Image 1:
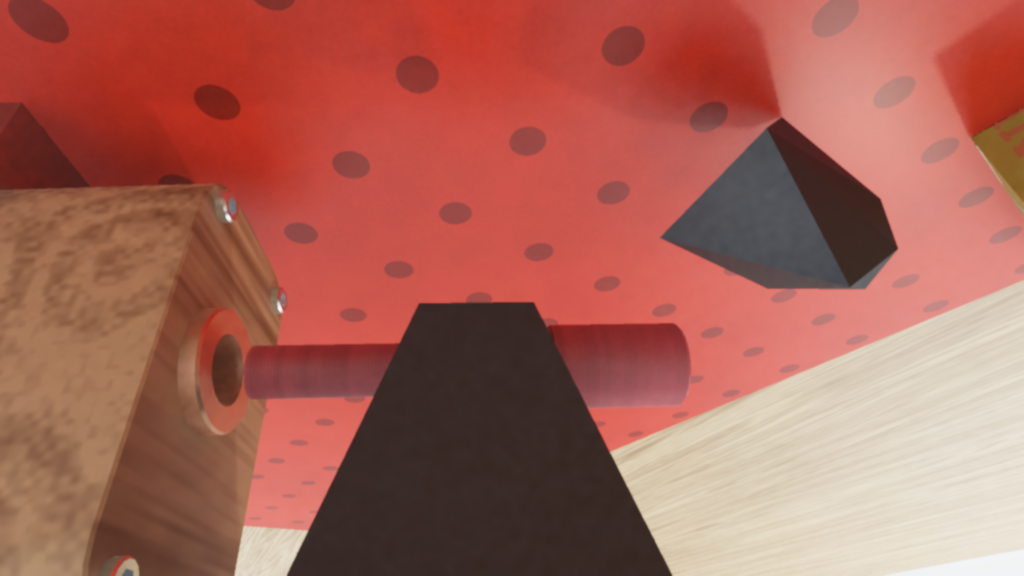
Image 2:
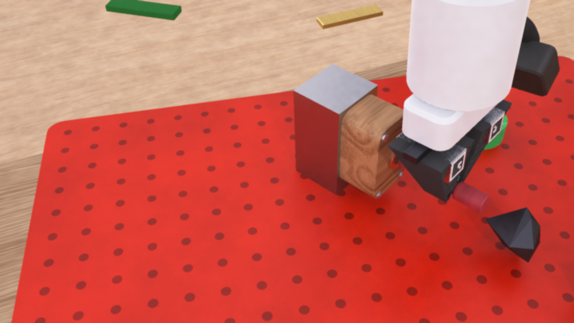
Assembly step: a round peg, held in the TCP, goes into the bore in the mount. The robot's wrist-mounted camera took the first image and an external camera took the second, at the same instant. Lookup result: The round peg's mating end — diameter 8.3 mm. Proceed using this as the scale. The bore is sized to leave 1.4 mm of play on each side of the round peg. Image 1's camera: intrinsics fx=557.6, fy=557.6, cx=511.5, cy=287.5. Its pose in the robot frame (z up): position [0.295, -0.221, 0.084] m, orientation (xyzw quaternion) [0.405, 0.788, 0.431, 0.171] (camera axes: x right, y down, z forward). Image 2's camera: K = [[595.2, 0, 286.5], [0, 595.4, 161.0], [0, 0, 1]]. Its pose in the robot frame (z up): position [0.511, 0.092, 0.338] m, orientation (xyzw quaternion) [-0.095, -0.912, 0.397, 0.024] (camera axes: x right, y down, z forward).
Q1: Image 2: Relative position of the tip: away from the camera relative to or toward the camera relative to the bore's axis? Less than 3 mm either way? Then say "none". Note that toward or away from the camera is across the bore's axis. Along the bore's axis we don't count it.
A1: none
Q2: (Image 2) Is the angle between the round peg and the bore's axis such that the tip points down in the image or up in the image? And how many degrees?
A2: 0.8 degrees down
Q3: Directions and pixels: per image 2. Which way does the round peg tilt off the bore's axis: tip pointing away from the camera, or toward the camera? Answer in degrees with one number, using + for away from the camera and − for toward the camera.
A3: 1.9
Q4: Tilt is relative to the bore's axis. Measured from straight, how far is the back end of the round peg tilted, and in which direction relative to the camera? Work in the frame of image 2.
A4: 1.9°, toward the camera
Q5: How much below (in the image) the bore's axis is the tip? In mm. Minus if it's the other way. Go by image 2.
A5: 0.9
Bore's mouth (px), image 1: (228, 369)
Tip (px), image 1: (254, 372)
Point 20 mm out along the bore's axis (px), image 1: (361, 362)
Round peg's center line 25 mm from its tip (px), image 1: (417, 369)
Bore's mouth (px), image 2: (398, 158)
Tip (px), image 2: (401, 161)
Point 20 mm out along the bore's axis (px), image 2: (422, 170)
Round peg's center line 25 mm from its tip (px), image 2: (431, 176)
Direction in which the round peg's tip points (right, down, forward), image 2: [-0.72, -0.43, 0.54]
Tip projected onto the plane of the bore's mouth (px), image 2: (397, 159)
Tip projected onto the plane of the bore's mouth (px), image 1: (231, 373)
